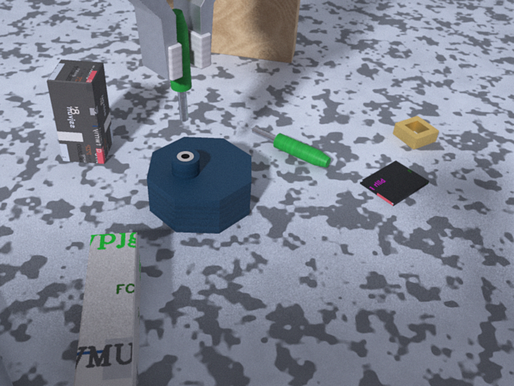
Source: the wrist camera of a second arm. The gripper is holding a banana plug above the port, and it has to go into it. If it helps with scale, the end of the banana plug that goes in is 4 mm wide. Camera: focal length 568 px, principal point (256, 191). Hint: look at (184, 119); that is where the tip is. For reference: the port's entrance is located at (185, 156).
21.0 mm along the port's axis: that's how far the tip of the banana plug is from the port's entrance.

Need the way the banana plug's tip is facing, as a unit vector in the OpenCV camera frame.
[-0.01, 0.74, 0.67]

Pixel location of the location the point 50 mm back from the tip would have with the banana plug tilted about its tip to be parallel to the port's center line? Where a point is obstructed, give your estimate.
(180, 16)

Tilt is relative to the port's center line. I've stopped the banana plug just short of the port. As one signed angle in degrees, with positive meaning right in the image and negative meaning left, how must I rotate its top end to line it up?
3°

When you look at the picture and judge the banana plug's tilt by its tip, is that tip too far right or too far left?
The tip is too far right.

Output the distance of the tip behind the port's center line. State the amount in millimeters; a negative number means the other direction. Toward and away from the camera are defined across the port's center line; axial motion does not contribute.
0

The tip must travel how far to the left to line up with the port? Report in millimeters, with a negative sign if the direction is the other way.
0

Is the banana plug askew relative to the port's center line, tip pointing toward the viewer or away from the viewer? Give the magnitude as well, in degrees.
away, 2 degrees

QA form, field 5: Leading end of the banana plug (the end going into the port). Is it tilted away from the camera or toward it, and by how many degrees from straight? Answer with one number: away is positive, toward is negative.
2°
